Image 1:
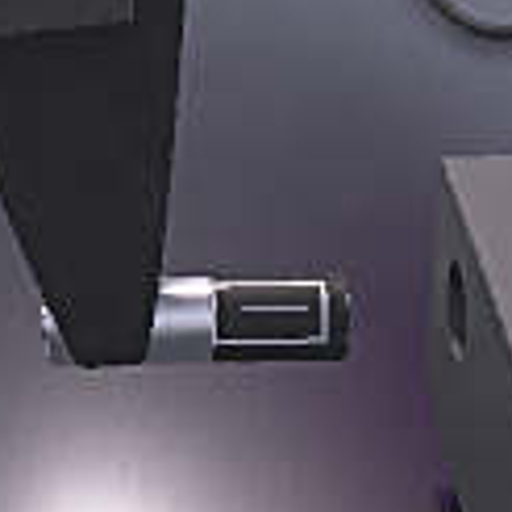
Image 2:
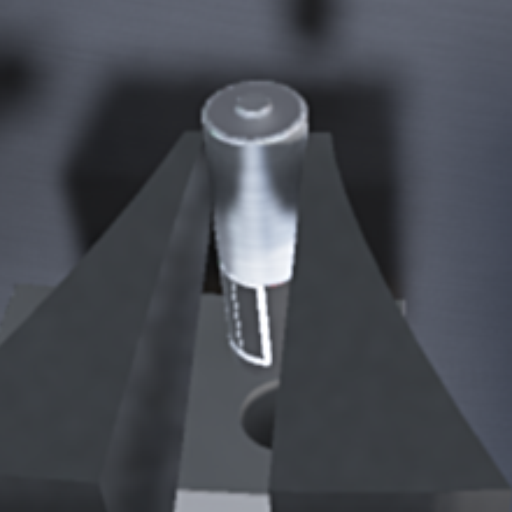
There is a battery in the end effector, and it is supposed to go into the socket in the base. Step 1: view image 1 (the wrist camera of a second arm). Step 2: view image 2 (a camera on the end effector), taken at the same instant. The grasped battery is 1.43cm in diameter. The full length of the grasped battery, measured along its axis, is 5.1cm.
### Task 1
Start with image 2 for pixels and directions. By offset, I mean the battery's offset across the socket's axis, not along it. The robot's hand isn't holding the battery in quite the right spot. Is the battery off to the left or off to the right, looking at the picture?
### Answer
It's off to the left.
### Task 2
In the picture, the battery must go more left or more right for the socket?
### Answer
More right
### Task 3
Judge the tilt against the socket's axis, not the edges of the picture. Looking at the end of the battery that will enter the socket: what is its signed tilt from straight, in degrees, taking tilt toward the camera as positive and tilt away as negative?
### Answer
-2°
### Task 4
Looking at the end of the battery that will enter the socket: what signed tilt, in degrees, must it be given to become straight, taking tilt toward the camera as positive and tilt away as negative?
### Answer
2°
